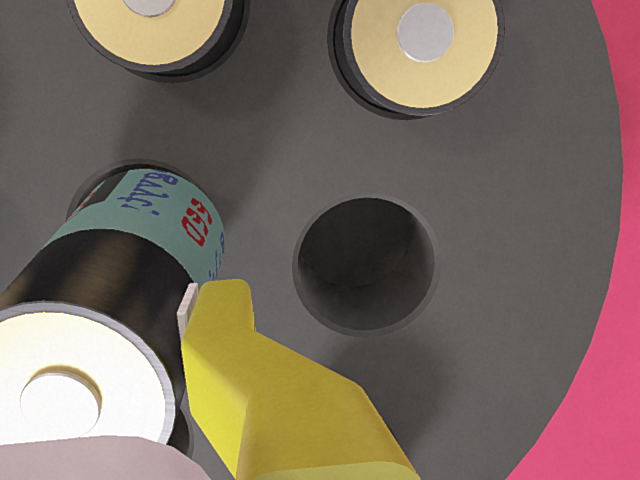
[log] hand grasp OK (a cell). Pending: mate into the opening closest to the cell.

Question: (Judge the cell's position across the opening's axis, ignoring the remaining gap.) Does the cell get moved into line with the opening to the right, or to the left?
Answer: left

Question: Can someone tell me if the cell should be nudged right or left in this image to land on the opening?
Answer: It should be nudged left.

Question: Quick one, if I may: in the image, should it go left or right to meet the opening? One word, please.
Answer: left

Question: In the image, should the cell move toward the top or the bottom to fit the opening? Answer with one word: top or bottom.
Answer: bottom

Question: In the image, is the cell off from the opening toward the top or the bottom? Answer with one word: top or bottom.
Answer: top

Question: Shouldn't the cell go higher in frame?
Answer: No

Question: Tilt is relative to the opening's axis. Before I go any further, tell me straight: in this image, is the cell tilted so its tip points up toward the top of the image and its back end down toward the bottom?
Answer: Yes

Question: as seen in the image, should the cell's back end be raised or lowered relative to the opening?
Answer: it should be raised.

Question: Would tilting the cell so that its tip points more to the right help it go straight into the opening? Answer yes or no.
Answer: no

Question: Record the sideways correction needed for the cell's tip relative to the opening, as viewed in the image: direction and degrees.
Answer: Left, 2.0°

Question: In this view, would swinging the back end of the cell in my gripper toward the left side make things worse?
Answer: Yes
